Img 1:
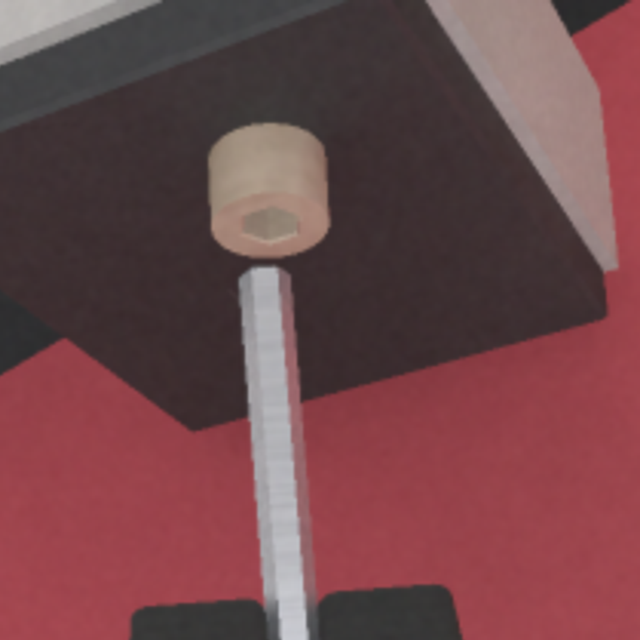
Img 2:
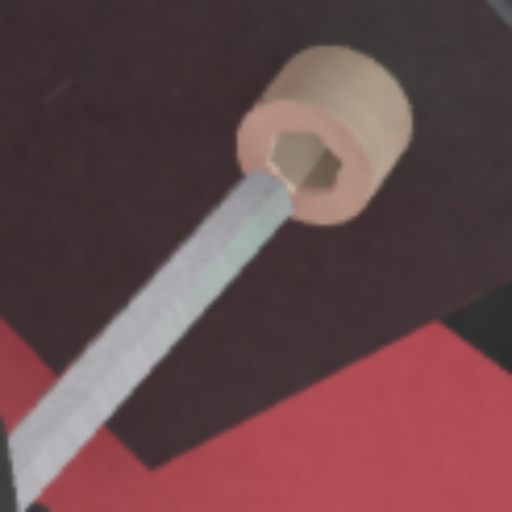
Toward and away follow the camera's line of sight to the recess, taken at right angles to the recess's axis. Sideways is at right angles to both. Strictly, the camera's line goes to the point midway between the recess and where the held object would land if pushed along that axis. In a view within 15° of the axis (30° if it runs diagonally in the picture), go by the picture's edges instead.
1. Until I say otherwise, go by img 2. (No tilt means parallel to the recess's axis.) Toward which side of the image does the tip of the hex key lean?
Right

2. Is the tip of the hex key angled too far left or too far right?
Too far right

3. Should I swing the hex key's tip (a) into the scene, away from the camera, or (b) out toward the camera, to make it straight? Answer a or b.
a

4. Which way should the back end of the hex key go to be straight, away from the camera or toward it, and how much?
Toward the camera, 8 degrees.

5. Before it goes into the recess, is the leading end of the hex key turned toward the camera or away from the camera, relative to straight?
toward
